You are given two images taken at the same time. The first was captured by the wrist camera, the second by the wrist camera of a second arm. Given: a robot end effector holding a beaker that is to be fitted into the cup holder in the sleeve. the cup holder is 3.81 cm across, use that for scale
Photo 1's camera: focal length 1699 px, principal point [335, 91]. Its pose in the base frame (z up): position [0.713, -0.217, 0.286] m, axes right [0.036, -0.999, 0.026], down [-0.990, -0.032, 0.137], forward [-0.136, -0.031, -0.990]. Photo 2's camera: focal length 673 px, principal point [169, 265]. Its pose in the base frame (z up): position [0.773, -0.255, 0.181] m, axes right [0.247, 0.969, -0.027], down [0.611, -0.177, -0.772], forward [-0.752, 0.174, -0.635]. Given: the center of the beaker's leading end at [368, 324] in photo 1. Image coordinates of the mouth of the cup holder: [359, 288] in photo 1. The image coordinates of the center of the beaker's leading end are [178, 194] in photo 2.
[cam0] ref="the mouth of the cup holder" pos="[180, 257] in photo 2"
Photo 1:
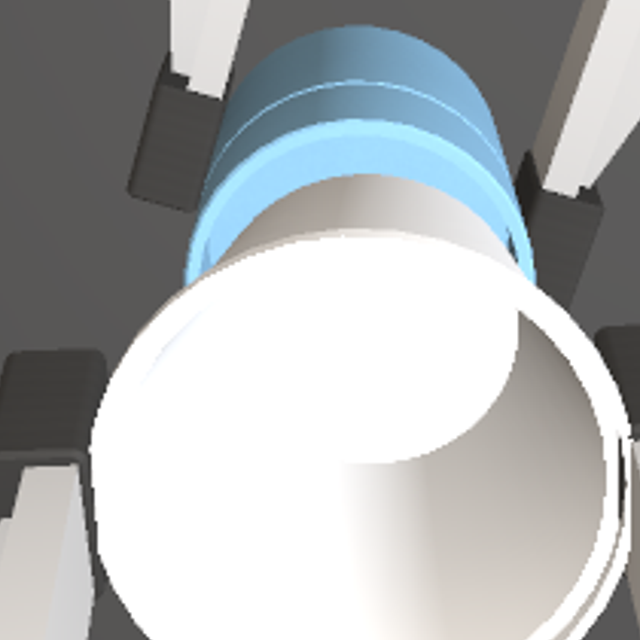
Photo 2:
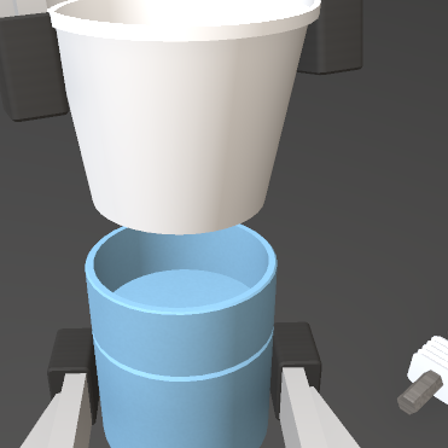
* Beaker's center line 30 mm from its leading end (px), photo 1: [362, 455]
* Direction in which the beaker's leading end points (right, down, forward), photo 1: [0.03, -0.27, 0.96]
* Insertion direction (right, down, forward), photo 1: [0.01, -0.27, 0.96]
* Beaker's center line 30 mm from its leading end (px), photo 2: [178, 41]
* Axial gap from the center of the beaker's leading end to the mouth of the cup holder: 16 mm
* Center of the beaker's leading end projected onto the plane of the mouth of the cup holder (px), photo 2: [180, 263]
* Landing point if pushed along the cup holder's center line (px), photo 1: [366, 268]
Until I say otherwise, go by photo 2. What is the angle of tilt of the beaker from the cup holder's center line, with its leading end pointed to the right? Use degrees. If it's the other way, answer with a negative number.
-2
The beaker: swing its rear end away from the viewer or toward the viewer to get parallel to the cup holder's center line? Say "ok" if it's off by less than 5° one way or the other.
ok
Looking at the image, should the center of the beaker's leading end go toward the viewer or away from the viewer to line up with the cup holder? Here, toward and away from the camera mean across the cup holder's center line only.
Away
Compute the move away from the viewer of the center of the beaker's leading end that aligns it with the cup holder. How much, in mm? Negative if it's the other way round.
3
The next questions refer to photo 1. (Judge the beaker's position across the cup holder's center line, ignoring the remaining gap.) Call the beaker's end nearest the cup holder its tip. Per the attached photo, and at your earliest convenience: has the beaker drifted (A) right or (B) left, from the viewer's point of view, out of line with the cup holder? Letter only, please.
A
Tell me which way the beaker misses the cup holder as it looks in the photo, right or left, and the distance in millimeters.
Right, 1 millimeter
